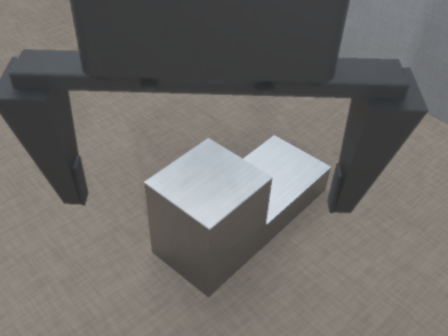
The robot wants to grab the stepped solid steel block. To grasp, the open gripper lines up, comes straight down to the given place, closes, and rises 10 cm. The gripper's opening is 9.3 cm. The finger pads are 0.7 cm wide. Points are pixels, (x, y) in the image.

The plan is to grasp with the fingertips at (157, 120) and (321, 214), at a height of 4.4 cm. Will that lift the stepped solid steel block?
Yes.
